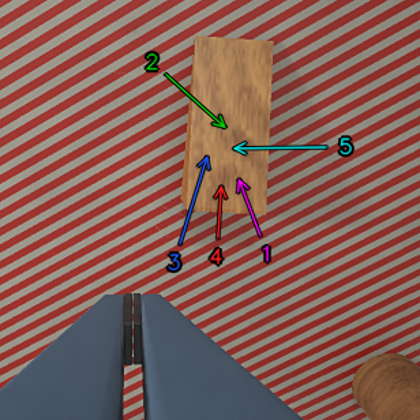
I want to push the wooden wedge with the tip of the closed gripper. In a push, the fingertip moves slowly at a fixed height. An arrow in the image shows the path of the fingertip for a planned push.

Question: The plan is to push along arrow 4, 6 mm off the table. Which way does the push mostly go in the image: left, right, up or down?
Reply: up

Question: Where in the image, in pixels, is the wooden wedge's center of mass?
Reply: [225, 147]

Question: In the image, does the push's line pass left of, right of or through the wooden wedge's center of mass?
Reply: Through it

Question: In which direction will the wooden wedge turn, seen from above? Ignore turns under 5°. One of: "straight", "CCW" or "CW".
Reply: straight
